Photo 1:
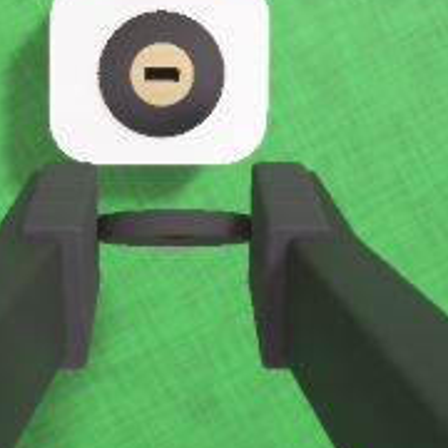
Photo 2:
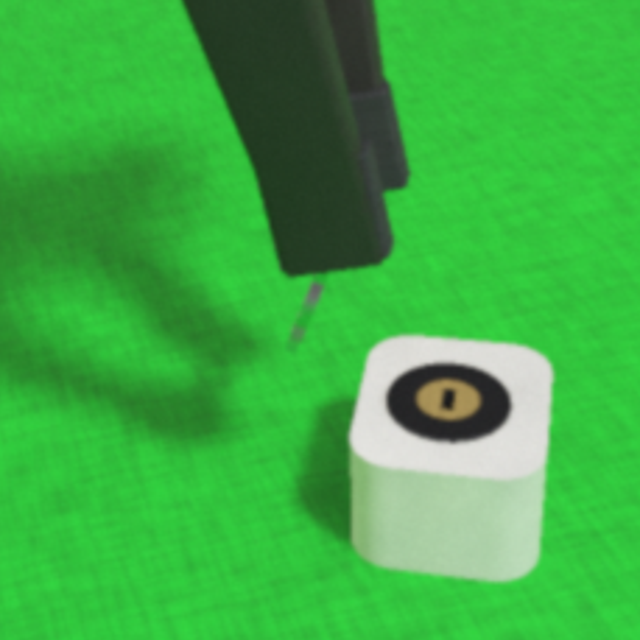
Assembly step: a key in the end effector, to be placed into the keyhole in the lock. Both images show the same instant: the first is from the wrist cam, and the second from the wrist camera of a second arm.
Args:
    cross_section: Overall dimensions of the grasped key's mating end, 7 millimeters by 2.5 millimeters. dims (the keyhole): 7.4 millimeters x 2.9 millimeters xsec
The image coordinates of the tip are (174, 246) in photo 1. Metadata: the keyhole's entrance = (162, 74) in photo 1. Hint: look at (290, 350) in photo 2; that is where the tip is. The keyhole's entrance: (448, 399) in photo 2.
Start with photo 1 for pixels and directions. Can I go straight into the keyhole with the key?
No. Swing the key's back end 6° to the right and 20° toward the bottom of the picture, pivoting on its tip. Move the key 1.4 mm to the left and 33.3 mm toward the top of the picture. Then slide it straight in.
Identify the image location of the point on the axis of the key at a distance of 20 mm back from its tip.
(174, 238)
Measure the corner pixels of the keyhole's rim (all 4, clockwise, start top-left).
(144, 67), (179, 67), (179, 81), (144, 81)
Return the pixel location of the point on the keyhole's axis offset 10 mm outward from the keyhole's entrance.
(166, 77)
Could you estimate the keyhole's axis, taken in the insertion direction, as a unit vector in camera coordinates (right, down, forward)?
[-0.10, -0.07, 0.99]
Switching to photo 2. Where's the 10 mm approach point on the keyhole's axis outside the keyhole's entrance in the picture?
(449, 361)
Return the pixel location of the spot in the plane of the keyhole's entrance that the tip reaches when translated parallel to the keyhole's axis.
(292, 390)
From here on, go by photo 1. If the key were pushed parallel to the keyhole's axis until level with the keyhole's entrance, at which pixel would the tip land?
(168, 232)
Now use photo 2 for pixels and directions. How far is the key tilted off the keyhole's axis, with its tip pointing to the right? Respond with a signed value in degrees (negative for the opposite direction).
-21
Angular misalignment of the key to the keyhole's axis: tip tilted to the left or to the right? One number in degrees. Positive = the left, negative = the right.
+21
